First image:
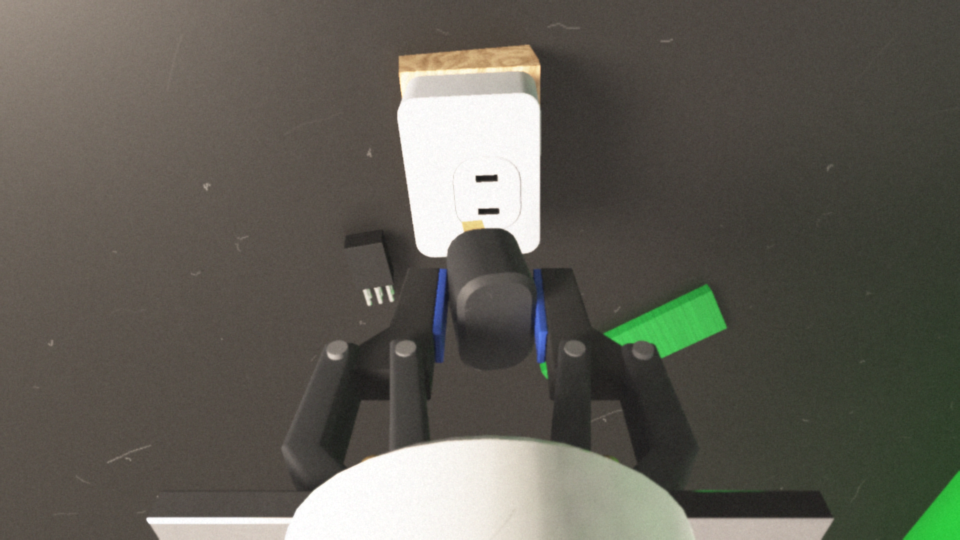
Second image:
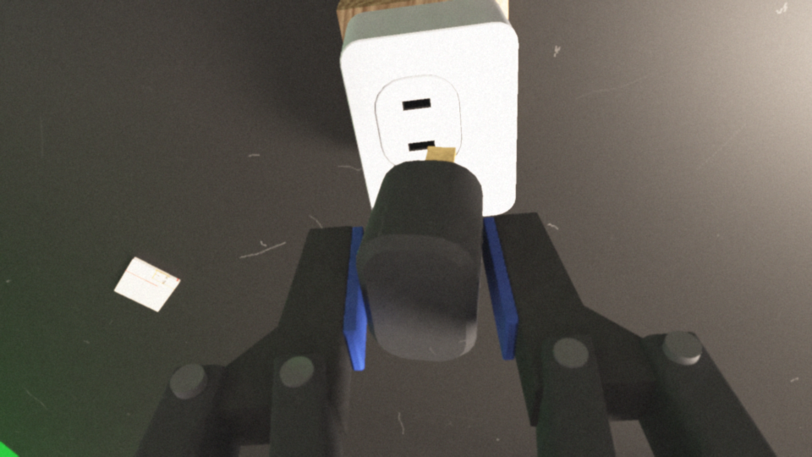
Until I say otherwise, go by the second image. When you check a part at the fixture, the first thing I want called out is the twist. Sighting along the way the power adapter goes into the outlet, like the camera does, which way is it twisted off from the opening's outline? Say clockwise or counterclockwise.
clockwise
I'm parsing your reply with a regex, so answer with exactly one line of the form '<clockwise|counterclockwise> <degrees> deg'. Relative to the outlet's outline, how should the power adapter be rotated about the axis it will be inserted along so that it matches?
counterclockwise 2.8 deg
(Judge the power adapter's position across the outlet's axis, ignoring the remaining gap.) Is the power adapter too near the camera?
Yes
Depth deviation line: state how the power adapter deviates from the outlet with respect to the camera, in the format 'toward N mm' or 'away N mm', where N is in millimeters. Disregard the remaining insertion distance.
toward 1 mm
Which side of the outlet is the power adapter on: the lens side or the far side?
the lens side
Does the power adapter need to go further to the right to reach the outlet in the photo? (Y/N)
N
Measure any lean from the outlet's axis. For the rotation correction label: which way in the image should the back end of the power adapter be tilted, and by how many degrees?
Right, 10.5°
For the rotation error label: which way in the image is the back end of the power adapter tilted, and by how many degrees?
Left, 10.5°
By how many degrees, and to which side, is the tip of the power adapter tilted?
10.5° to the right
